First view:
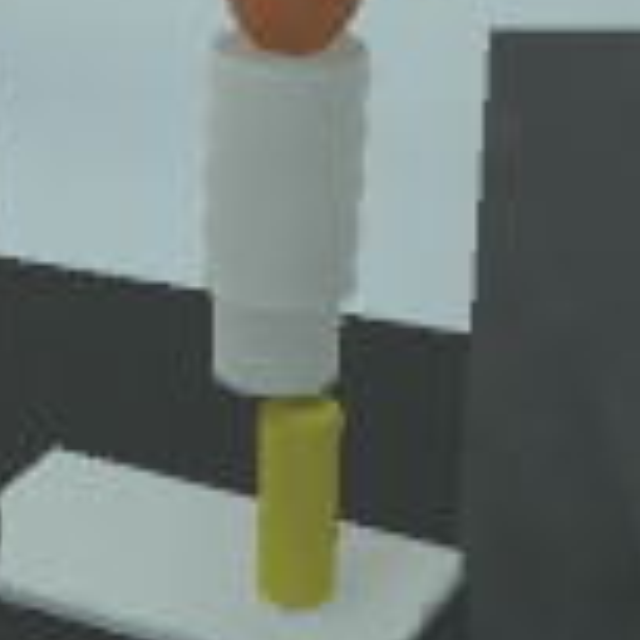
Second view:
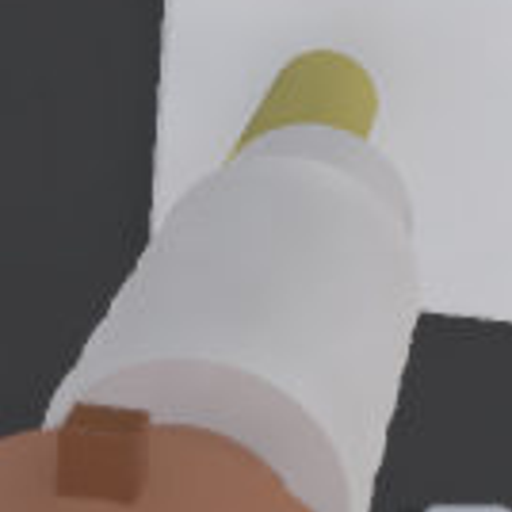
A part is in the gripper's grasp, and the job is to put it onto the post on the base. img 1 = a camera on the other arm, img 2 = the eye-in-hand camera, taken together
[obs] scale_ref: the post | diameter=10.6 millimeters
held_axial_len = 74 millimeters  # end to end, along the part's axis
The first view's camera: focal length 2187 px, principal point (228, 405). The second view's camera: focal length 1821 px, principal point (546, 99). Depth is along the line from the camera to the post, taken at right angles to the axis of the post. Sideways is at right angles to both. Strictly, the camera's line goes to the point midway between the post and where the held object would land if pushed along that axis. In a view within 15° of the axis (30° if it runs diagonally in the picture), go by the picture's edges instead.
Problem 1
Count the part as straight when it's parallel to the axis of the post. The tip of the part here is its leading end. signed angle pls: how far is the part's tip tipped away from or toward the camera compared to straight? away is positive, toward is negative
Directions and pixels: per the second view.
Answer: -3°
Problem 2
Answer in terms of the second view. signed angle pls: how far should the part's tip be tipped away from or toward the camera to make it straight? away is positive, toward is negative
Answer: +3°
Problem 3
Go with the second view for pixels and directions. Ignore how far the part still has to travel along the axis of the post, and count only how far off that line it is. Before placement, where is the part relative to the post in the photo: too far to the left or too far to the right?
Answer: It's too far to the right.
